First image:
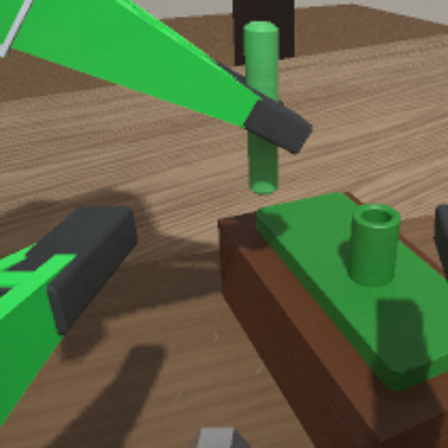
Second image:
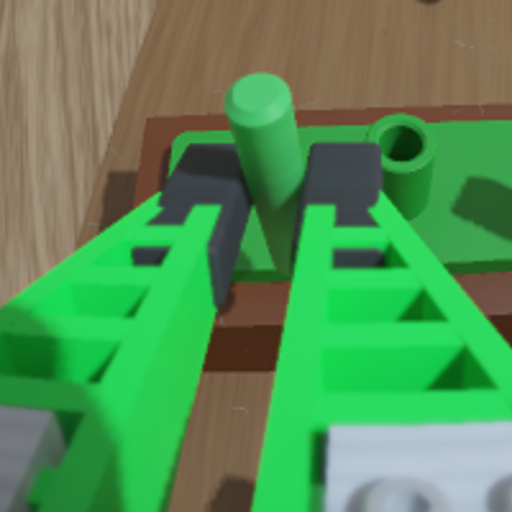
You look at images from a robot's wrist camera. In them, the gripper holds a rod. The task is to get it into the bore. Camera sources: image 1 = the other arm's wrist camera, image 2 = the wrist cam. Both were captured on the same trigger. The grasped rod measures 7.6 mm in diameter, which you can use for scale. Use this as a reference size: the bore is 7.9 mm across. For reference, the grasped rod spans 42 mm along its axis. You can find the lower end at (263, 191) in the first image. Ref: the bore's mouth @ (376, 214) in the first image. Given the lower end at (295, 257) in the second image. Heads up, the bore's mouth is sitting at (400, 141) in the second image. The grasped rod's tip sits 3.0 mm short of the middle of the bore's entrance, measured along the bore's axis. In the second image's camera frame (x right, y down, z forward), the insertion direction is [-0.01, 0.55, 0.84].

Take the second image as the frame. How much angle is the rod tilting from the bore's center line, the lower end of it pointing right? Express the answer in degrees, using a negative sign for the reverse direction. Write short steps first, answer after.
Lower end at (295, 257)
30 mm back along its center line: (269, 152)
If it were straight, that would be at (274, 153)
The difference has a component of 4.9 px left
At about 8.04 px/mm, that's 4.9 / 8.04 = 0.6 mm
Its top leans asin(0.6 / 30) = 1° that way, so its lower end points right
So: 1
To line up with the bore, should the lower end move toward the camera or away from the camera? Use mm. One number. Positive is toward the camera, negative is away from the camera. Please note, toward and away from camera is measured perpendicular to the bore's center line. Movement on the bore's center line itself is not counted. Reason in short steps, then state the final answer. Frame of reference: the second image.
The second image: lower end at (295, 257), bore at (400, 141)
The first image: lower end at (263, 191), bore at (376, 214)
Let g be the gap along the axis, d the offset away from the second image's camera, and s the offset to the right in the second image
s ≈ -18.5 mm
In the second image it looks -19.4 mm out along the axis: 0.56 g + 0.82 d + 0.1 s = -19.4
In the first image it looks 3.2 mm out along the axis: 0.88 g + 0.28 d - 0.39 s = 3.2
Solving: g = 2.9 mm, d = -23.4 mm
So: -23.4
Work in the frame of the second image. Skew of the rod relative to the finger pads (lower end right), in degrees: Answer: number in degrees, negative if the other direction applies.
1
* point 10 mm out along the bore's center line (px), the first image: (379, 179)
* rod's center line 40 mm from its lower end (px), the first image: (261, 31)
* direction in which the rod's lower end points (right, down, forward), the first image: [-0.07, 0.88, 0.46]
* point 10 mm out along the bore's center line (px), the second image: (402, 107)
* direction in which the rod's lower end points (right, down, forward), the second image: [0.01, 0.55, 0.83]
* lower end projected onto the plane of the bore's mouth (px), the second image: (297, 265)
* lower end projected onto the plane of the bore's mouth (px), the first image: (264, 201)
